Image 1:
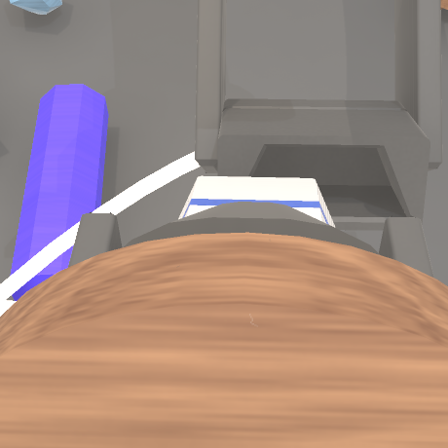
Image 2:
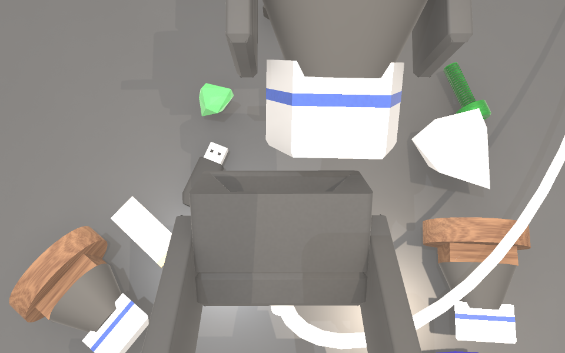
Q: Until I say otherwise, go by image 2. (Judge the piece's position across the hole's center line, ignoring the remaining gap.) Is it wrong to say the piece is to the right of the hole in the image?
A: No

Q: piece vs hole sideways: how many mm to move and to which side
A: 12 mm, left

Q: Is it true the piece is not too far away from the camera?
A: No

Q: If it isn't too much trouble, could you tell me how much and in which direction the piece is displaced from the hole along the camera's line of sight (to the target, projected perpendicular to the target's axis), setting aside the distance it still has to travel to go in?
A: 3 mm away from the camera

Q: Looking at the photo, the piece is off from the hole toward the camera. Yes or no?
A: No
